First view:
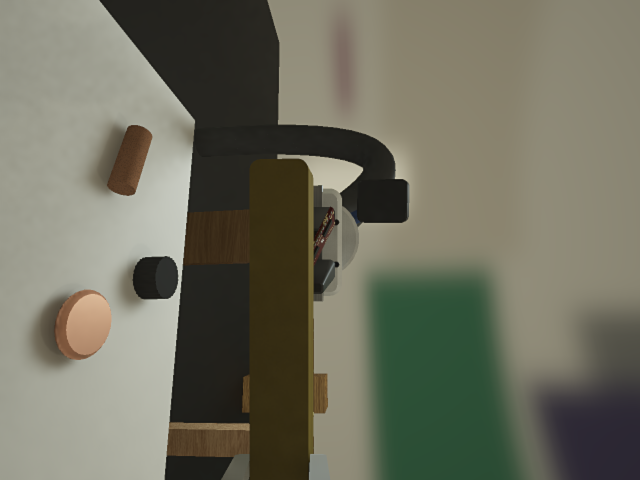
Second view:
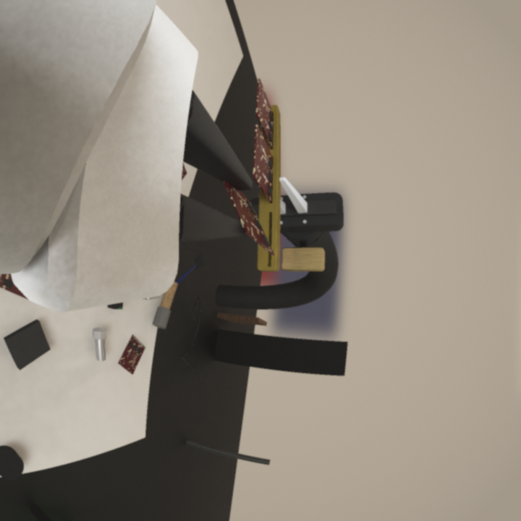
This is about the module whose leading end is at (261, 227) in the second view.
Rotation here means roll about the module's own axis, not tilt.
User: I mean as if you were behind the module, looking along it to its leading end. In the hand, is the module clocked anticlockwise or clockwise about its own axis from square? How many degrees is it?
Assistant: 27 deg anticlockwise

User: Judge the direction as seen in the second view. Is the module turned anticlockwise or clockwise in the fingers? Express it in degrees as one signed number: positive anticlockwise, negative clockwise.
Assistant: 27

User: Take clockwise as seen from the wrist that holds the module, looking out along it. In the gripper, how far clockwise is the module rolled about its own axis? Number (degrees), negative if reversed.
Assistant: -27

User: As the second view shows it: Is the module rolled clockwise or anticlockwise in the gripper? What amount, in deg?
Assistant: 27 deg anticlockwise
